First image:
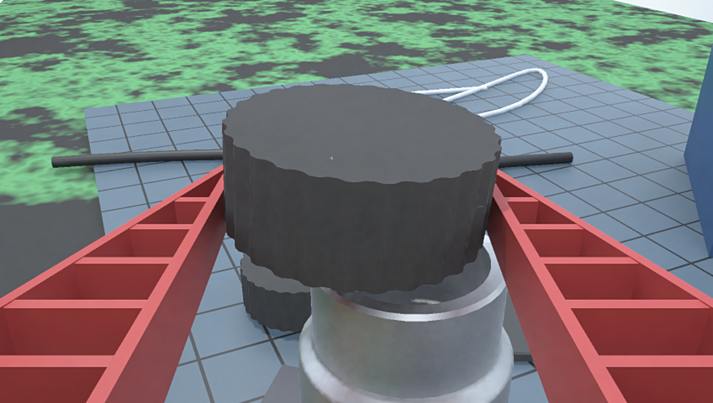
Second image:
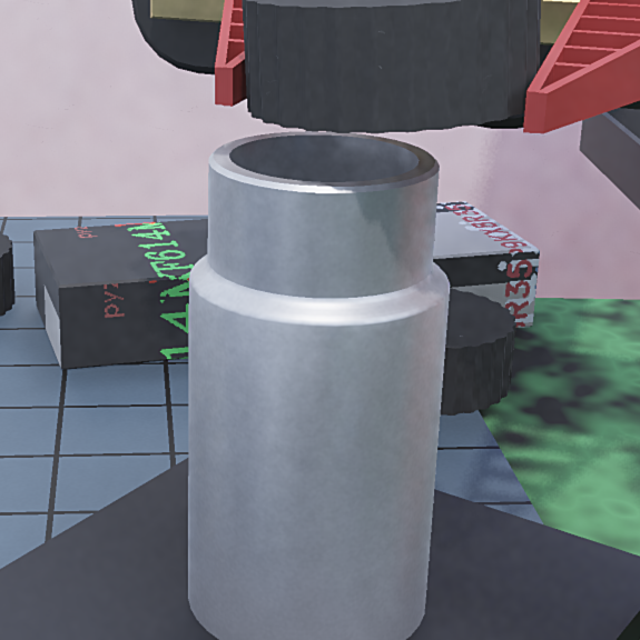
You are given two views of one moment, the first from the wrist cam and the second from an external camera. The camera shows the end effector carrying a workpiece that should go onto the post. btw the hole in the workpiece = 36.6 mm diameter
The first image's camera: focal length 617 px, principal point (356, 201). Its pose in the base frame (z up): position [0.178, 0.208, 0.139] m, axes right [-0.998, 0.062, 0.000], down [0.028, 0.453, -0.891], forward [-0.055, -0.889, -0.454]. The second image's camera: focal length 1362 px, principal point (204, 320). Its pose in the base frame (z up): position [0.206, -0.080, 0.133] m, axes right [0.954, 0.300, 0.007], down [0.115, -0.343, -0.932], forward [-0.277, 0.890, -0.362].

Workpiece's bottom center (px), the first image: (355, 218)

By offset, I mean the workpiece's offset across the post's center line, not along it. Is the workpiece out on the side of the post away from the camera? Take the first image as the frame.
No

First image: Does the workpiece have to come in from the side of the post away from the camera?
No
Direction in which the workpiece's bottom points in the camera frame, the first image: [-0.07, 0.89, 0.45]

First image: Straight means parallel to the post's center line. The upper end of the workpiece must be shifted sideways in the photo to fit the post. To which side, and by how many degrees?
Left, 4°

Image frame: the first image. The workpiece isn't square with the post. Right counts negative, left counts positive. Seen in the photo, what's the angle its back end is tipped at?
-4°

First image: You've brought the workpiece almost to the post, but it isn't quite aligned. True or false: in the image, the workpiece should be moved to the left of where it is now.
False

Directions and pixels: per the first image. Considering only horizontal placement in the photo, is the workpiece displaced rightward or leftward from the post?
It's displaced leftward.
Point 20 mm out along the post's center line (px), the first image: (413, 150)
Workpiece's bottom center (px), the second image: (391, 102)
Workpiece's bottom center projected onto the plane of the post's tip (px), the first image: (355, 262)
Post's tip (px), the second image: (323, 156)
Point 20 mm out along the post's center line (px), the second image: (328, 22)
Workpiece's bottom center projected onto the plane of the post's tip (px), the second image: (387, 159)
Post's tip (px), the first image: (408, 256)
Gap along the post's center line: 9 mm
